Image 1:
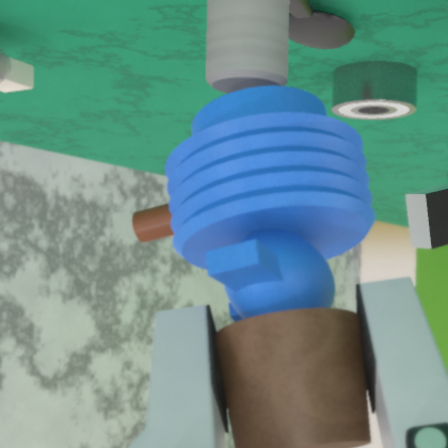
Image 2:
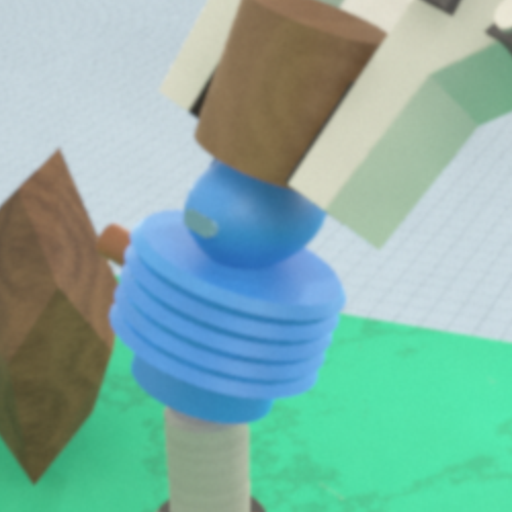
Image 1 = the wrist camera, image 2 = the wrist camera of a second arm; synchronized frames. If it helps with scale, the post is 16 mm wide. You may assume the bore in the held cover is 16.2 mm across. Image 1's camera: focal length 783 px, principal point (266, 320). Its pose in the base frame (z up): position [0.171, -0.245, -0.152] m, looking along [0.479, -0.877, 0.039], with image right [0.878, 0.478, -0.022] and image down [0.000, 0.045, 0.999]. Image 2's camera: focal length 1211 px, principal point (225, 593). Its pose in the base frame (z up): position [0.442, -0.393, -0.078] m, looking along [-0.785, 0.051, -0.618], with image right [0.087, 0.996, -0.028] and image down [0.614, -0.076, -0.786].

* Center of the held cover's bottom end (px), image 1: (258, 121)
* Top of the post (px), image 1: (246, 86)
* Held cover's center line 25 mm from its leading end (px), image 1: (275, 239)
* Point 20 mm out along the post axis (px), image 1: (244, 189)
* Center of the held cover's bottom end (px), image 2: (201, 385)
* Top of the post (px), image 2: (205, 406)
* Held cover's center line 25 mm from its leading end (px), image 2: (241, 258)
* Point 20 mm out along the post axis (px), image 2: (201, 307)
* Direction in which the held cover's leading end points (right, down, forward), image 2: [-0.29, 0.77, 0.57]
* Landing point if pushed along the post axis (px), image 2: (202, 415)
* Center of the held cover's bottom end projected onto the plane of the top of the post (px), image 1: (259, 89)

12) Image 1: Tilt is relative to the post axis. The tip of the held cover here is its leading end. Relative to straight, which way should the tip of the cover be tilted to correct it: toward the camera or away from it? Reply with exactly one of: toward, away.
toward

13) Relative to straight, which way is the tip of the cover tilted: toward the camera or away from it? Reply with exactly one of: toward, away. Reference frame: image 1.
away

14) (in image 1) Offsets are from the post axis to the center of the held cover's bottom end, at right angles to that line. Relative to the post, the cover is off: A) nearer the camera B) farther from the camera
B

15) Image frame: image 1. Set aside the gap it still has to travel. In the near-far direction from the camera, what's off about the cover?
It's too far from the camera.

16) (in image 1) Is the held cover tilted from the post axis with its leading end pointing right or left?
Left

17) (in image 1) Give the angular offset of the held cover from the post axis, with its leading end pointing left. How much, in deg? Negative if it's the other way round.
8.1

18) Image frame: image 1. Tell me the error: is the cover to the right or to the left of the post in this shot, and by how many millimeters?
To the right, 3 millimeters

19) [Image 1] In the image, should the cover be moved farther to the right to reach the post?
No
